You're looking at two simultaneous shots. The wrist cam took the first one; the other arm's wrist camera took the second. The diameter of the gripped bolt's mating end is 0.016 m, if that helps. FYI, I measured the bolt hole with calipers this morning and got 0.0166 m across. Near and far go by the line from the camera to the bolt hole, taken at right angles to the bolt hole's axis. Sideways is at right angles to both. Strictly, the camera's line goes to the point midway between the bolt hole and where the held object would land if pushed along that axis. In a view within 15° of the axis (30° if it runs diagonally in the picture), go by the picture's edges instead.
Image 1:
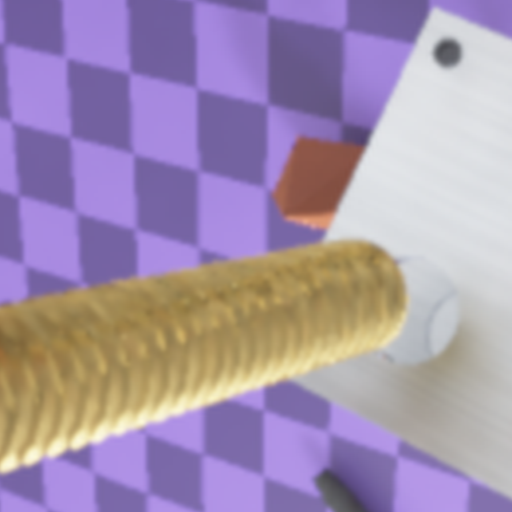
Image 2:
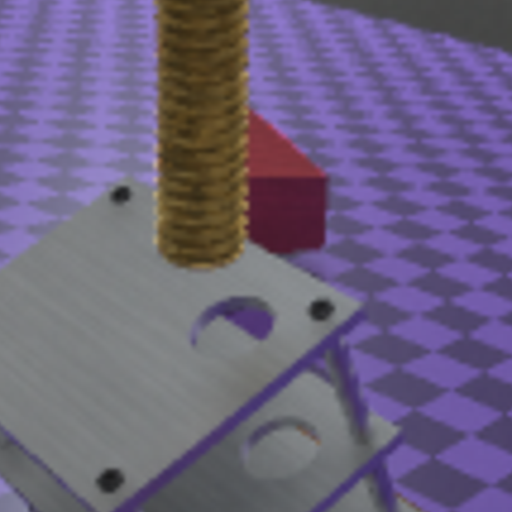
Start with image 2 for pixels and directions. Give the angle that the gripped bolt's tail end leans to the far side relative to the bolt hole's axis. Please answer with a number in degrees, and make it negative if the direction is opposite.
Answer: 4
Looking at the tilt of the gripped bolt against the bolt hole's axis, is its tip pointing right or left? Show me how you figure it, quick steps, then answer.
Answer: Tip at (200,249)
30 mm back along its center line: (201,94)
If it were straight, that would be at (145,114)
The difference has a component of 60.1 px right
At about 6.03 px/mm, that's 60.1 / 6.03 = 10.0 mm
Its tail end leans asin(10.0 / 30) = 19° that way, so its tip points left
Answer: left
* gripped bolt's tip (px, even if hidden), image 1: (362,293)
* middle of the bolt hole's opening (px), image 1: (407,310)
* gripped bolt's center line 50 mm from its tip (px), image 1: (106,359)
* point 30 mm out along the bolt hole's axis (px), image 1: (334,282)
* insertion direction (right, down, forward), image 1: [0.30, 0.03, 0.95]
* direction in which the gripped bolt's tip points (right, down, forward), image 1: [0.49, -0.23, 0.84]
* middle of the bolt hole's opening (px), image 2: (231,326)
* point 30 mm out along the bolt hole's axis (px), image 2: (181,203)
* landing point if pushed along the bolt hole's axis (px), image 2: (232,326)
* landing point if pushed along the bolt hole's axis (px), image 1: (407,310)
